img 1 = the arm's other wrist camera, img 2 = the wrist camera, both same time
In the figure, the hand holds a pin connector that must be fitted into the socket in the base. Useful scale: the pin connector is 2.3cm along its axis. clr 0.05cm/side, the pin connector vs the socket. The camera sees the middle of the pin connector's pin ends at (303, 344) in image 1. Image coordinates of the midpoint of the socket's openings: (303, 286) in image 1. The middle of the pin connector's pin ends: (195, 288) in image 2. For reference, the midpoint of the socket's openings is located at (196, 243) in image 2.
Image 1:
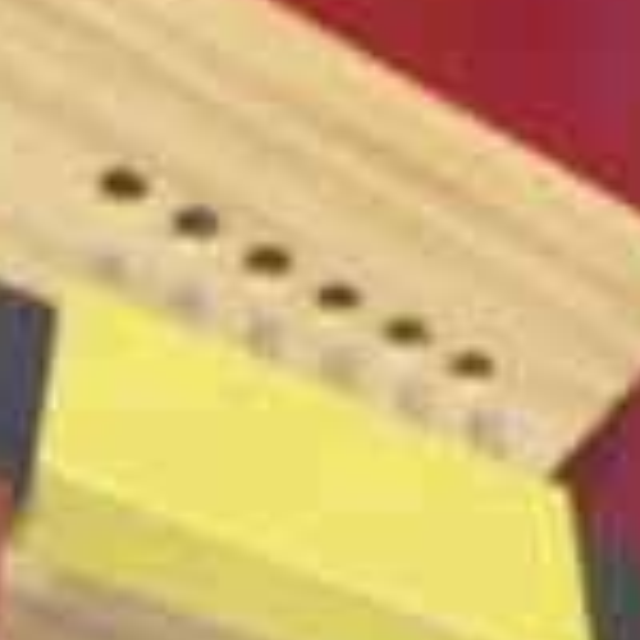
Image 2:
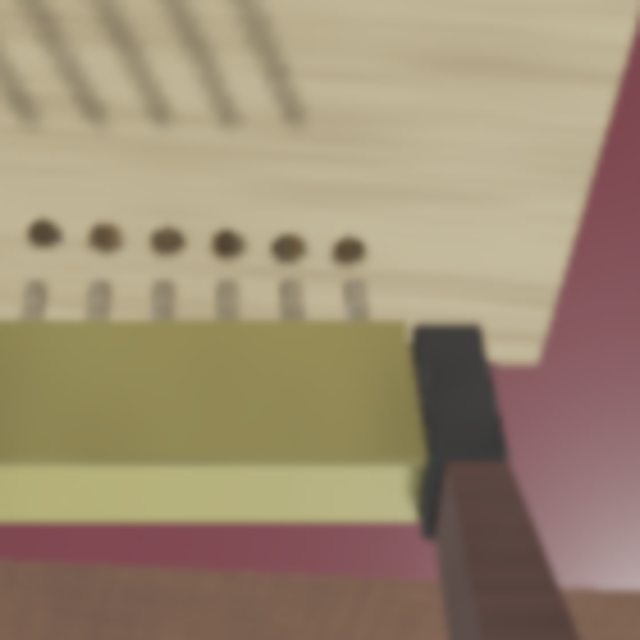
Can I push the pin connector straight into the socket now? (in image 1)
No. Roll the pin connector 4° clockwise, as seen from its back end. Then push it straight in.
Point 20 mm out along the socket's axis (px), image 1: (301, 500)
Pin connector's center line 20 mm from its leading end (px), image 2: (193, 465)
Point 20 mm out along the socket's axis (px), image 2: (193, 406)
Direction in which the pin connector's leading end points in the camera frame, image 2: [0.00, -0.67, 0.74]
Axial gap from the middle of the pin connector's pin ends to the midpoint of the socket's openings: 0.6 cm
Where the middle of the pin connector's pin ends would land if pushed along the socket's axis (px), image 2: (196, 243)
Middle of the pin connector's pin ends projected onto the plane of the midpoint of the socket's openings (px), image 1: (303, 286)
